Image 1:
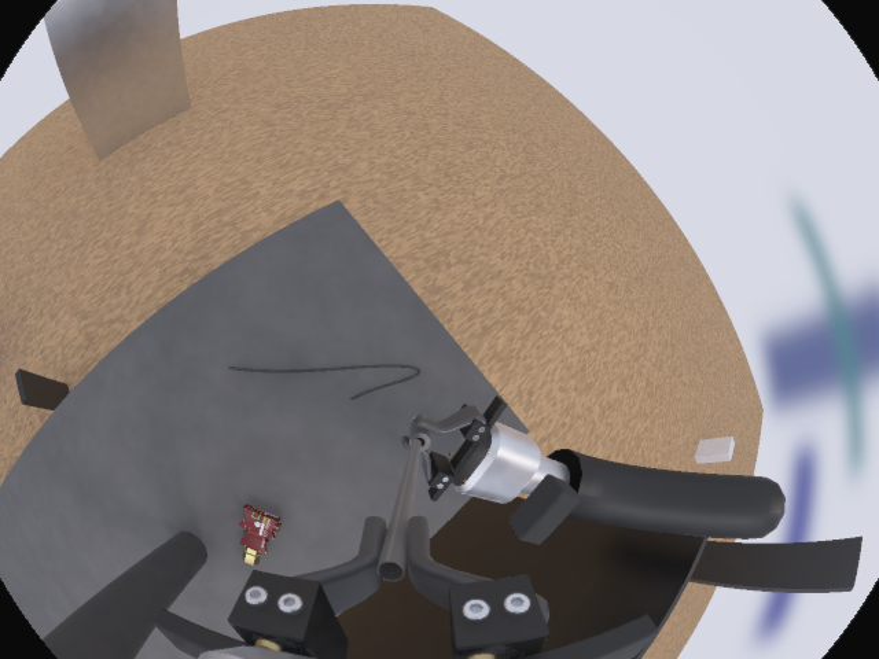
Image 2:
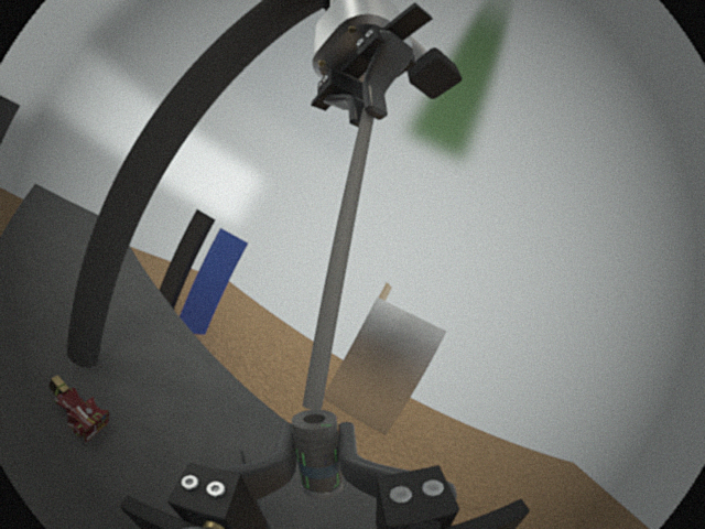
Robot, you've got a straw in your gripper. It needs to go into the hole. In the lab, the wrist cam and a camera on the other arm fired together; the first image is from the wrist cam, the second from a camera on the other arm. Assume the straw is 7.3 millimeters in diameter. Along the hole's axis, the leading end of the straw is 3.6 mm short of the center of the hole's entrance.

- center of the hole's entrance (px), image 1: (419, 442)
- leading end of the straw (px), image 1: (416, 443)
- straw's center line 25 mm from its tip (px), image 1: (414, 451)
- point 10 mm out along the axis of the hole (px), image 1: (419, 448)
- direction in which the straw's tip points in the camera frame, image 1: [-0.03, 0.14, 0.99]
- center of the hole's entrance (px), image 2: (314, 418)
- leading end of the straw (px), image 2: (312, 407)
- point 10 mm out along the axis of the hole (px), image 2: (311, 394)
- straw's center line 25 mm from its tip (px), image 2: (323, 342)
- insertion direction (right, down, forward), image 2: [0.05, 0.99, -0.12]
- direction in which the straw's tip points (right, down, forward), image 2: [-0.16, 0.94, -0.29]
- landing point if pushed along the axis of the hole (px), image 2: (313, 415)
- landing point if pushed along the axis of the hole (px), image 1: (416, 441)
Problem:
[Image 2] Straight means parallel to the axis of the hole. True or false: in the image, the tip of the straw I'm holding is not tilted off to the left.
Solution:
False
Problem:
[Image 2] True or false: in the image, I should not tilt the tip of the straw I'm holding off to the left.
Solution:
True
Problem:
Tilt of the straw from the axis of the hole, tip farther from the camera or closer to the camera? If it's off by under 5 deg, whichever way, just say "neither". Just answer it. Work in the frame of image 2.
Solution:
closer
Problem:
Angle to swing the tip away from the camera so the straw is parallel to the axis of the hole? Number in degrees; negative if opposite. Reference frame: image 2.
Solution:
8
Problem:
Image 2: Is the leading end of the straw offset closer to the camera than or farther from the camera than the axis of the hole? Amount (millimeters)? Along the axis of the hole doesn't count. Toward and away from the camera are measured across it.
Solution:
3 mm farther
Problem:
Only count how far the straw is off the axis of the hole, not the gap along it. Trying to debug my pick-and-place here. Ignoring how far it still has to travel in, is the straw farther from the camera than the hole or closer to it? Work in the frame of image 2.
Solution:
Farther
